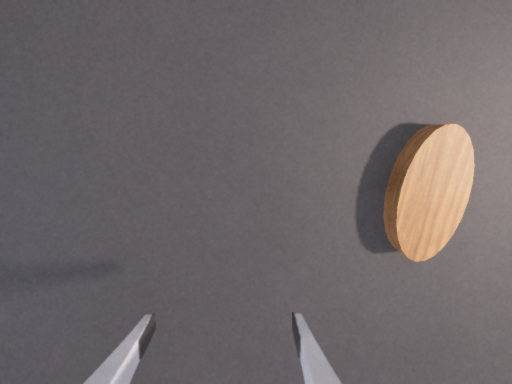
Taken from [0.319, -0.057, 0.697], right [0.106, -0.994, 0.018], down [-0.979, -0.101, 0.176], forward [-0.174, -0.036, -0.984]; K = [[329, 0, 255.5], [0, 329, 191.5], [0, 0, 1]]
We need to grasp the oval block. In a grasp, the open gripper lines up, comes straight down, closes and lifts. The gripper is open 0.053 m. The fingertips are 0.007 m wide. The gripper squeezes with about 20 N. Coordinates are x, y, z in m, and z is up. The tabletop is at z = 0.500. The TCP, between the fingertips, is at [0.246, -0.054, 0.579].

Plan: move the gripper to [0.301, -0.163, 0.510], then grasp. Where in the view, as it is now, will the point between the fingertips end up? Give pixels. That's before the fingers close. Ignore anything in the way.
[427, 184]

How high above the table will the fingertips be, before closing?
0.010 m

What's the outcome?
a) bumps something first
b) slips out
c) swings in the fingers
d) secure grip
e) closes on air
d
